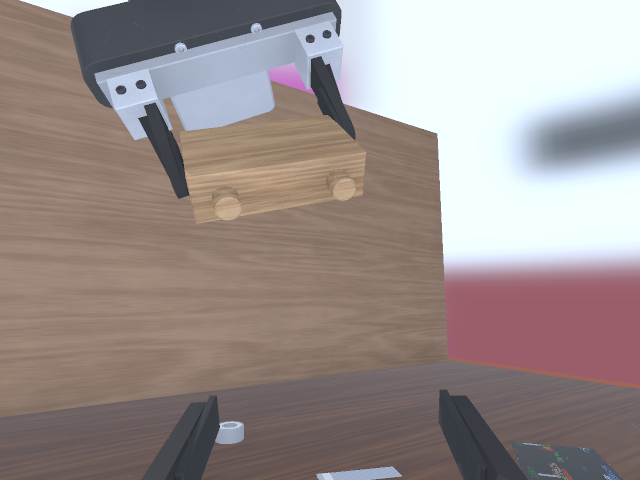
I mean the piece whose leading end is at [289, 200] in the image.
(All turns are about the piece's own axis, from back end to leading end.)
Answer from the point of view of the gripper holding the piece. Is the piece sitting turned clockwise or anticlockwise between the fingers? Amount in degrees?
10° anticlockwise

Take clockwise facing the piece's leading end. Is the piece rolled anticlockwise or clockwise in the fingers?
clockwise

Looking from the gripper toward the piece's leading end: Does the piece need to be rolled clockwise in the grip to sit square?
yes

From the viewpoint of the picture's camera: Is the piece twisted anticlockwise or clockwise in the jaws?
clockwise
